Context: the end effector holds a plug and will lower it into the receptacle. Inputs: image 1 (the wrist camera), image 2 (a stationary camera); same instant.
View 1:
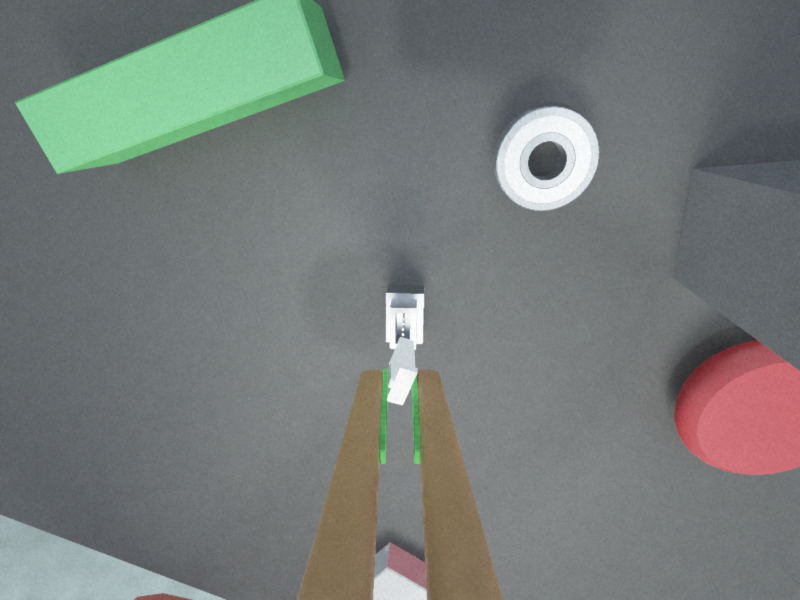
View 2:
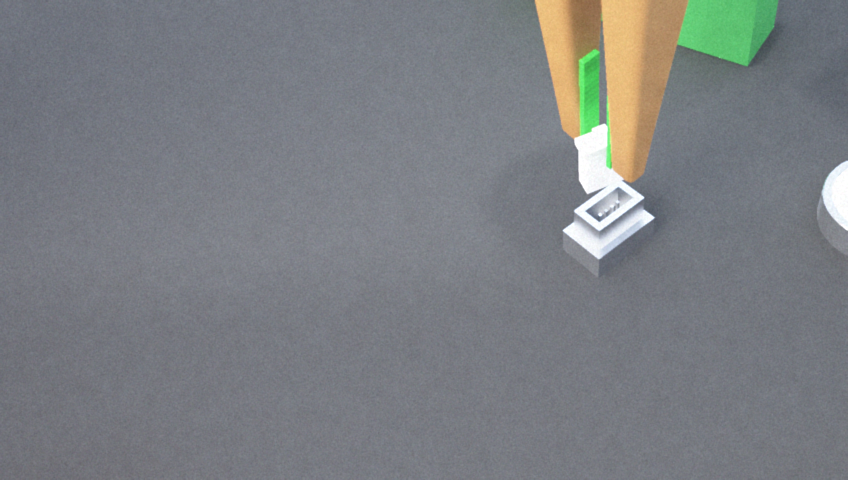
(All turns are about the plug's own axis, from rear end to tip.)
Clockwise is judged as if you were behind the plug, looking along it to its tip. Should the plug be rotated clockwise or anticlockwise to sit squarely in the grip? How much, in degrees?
anticlockwise, 19°
